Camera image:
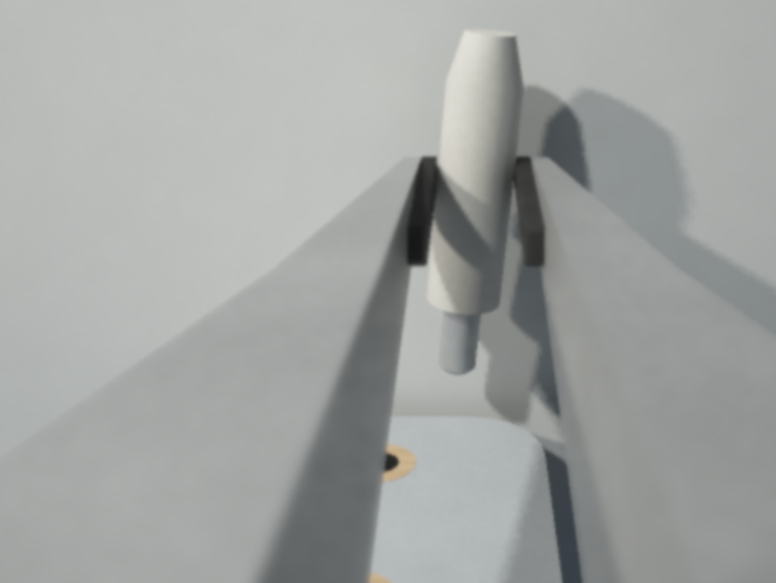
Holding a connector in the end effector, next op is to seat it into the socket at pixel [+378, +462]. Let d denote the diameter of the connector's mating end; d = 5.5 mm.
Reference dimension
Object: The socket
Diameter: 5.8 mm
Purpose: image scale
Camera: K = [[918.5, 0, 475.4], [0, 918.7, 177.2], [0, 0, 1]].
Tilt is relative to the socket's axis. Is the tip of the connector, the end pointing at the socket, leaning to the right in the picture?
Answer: No
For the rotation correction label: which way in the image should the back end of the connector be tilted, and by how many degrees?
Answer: Left, 6°
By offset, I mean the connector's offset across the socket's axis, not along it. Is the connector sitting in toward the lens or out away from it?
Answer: out
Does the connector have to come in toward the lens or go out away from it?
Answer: in
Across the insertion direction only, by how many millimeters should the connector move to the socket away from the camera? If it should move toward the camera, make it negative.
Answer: -6 mm
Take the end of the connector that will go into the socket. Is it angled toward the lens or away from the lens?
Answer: Away from the lens
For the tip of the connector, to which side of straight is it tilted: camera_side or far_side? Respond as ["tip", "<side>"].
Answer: ["tip", "far_side"]
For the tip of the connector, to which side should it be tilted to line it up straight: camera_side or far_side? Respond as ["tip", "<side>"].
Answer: ["tip", "camera_side"]
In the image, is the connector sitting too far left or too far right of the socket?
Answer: Right
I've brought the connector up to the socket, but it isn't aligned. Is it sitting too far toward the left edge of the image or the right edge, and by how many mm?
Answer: The right edge, 11 mm
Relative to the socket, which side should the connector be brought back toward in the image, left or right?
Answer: Left
